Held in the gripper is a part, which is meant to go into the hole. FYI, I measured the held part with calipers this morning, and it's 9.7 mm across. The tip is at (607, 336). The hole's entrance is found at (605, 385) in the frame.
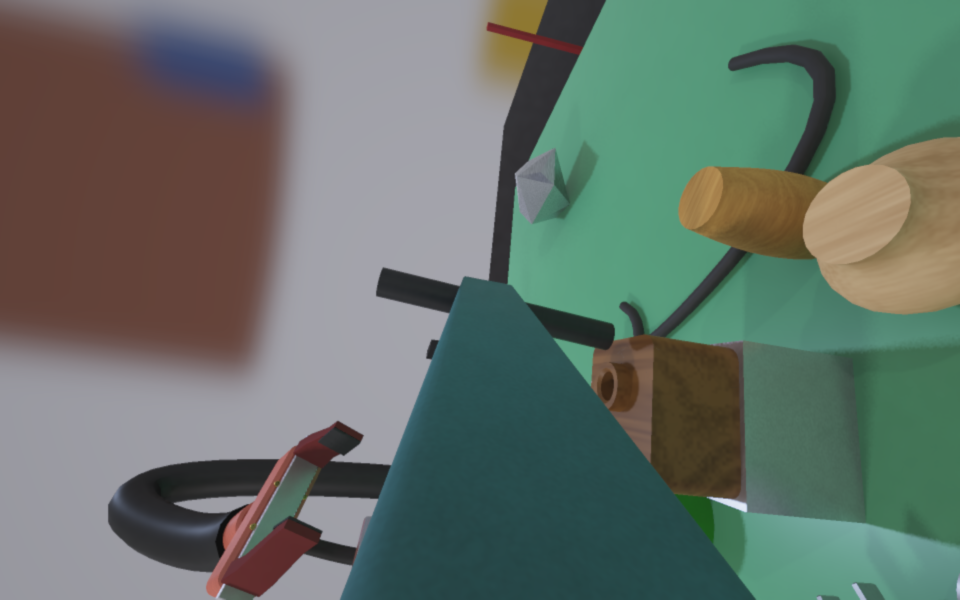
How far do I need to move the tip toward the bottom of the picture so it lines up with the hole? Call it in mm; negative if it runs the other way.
16.9

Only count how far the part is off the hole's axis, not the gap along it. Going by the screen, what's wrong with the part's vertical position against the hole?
It's high

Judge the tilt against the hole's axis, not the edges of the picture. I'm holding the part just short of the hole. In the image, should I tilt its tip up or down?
Up

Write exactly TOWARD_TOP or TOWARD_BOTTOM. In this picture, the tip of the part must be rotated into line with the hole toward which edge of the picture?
TOWARD_TOP
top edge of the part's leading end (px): (610, 322)
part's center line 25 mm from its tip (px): (539, 320)
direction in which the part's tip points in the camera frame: [0.96, 0.23, 0.12]
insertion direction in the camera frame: [0.98, 0.16, 0.14]
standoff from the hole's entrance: 2.3 mm
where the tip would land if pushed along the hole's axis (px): (613, 337)
